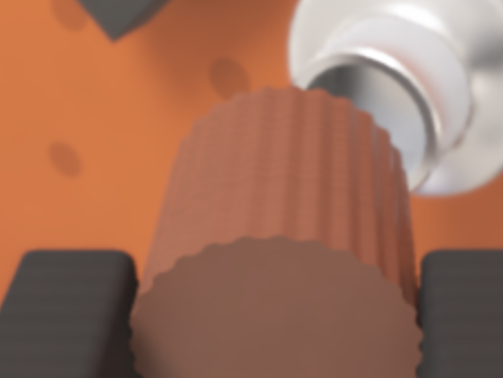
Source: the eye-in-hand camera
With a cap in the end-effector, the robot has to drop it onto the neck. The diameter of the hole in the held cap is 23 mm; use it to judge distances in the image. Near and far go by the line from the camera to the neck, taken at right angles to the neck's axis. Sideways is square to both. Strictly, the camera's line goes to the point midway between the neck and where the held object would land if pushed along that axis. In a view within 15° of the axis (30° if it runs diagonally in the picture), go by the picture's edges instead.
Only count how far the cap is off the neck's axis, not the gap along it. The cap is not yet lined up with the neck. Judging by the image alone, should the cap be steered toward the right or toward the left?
Toward the right
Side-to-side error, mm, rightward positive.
-1.1 mm
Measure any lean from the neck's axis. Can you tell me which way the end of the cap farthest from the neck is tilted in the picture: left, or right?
Right
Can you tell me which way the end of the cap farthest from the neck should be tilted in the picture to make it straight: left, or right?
Left
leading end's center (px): [289, 189]
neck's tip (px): [360, 128]
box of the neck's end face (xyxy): [289, 52, 436, 198]
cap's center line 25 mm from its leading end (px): [277, 344]
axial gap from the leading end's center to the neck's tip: 17.3 mm
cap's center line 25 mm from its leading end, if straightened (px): [166, 316]
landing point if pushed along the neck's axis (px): [351, 125]
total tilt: 25°
